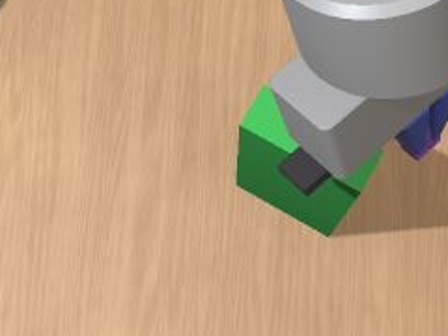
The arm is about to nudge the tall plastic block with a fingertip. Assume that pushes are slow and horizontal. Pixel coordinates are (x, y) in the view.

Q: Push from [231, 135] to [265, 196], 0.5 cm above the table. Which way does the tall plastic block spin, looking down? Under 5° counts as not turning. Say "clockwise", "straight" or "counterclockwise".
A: counterclockwise
